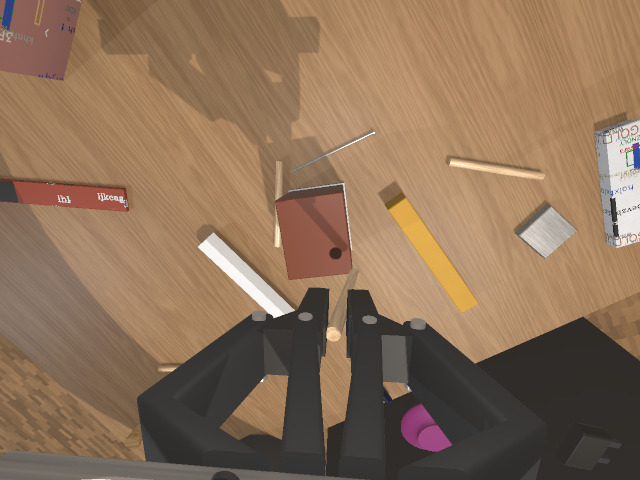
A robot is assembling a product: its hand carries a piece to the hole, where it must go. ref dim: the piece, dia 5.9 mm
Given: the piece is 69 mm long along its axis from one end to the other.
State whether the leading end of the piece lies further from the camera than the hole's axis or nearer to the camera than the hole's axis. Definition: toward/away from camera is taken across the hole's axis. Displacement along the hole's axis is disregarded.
further
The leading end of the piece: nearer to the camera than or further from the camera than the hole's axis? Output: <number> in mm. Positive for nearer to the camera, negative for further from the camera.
-6.7
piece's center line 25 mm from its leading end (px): (348, 289)
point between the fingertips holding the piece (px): (337, 307)
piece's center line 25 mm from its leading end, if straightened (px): (356, 290)
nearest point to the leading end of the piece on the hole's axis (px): (334, 262)
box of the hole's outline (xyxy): [329, 247, 341, 259]
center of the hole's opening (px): (335, 253)
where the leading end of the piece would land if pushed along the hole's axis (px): (353, 263)
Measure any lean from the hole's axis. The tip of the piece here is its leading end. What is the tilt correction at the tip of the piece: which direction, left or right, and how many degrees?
Left, 9°
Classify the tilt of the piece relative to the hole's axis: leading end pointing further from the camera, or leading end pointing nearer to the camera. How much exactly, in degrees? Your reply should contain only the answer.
1 degree further
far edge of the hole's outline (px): (335, 259)
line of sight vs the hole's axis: 17 degrees
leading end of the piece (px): (354, 273)
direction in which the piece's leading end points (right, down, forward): [0.22, -0.23, 0.95]
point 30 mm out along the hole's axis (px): (334, 269)
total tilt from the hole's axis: 9 degrees
